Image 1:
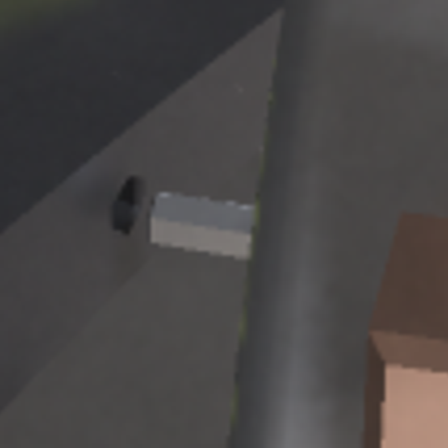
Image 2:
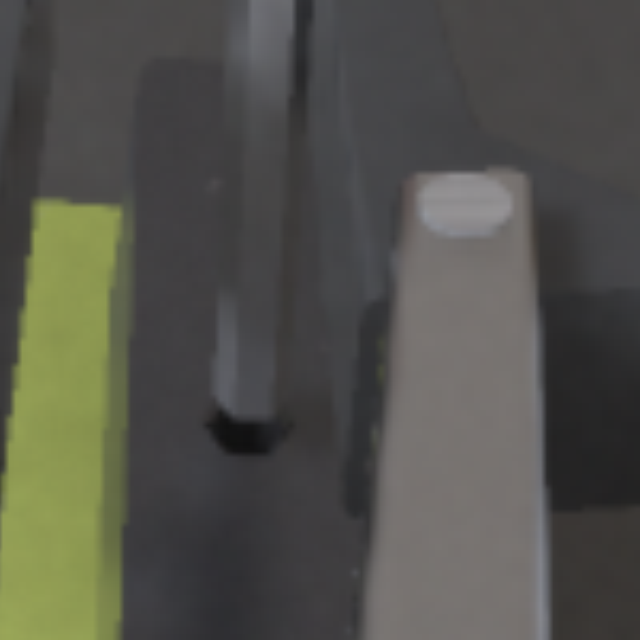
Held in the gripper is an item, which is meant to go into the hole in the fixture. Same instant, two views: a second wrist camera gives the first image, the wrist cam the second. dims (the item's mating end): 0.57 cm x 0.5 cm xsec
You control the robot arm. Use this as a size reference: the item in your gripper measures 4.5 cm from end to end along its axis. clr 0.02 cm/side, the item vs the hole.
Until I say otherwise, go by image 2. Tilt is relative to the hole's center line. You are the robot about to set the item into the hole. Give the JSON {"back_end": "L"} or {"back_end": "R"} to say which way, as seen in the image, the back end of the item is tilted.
{"back_end": "L"}
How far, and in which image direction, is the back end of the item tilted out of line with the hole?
7° to the left
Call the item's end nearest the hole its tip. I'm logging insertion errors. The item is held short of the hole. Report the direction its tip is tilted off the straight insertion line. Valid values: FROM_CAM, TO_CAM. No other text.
TO_CAM
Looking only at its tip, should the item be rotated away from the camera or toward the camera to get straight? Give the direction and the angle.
Away from the camera, 11°
